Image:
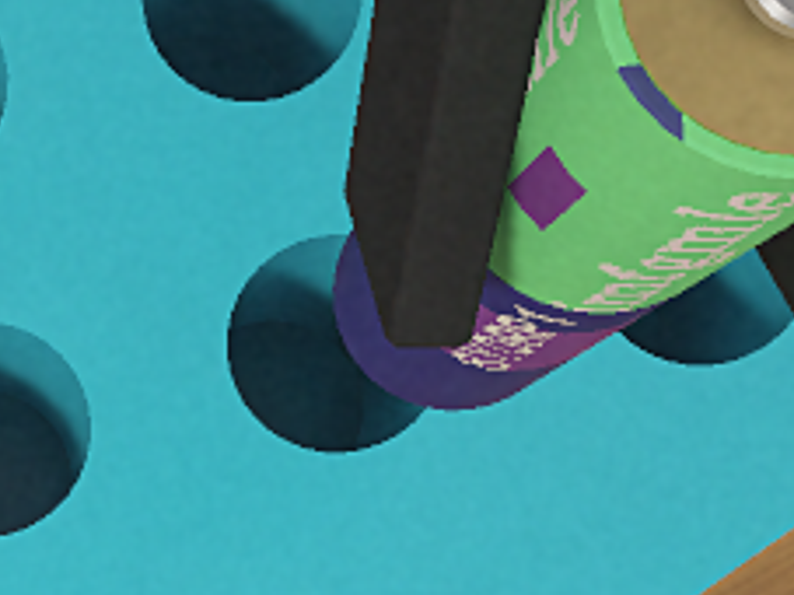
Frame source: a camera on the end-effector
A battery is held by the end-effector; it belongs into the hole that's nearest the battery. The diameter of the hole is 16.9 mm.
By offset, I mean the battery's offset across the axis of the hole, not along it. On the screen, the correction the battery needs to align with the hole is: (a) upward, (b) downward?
(a) upward

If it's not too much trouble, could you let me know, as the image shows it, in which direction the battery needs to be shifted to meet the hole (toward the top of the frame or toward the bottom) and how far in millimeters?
Toward the top of the frame, 3.0 mm

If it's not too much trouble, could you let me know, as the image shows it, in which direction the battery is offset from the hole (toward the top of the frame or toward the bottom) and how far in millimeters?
Toward the bottom of the frame, 3.0 mm

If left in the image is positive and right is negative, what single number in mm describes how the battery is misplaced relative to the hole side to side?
-1.0 mm

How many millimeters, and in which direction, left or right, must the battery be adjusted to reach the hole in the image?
1.0 mm, left
